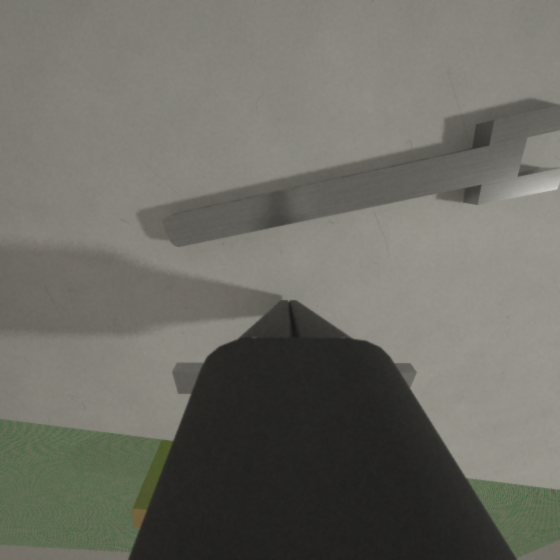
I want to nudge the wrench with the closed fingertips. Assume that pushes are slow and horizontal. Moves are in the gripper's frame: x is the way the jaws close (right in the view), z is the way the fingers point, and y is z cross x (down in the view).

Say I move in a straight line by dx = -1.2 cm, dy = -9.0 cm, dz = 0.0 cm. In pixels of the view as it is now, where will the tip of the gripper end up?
(271, 151)

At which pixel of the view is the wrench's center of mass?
(370, 188)

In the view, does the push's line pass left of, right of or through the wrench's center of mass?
Left of it

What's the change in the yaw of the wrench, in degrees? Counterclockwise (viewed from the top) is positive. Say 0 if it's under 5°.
-23

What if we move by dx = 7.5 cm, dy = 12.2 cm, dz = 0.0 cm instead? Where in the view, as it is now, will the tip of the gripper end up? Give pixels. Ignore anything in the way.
(363, 420)

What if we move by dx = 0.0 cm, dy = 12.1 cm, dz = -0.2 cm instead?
(282, 423)

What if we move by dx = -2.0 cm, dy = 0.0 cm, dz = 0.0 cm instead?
(258, 308)
